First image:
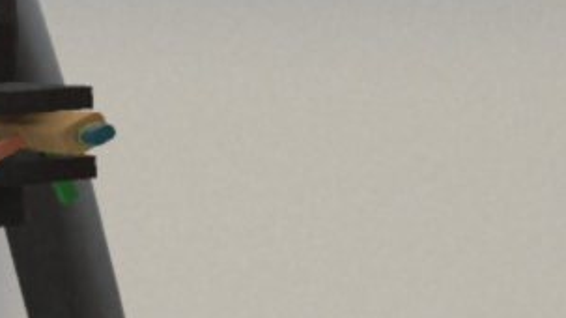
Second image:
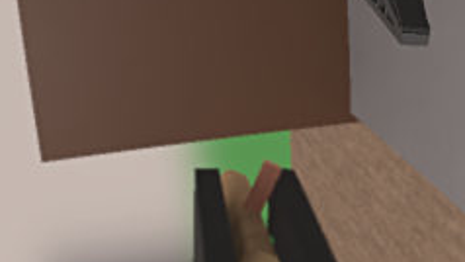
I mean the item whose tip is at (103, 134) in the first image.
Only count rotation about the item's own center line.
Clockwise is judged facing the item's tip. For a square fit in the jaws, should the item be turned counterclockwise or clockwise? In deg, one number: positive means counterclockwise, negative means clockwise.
-22.5

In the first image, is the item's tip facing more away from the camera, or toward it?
Toward

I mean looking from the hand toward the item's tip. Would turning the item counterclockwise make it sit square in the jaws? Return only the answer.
Yes

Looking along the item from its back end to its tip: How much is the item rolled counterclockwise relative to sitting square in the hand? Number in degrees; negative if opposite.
-22.5
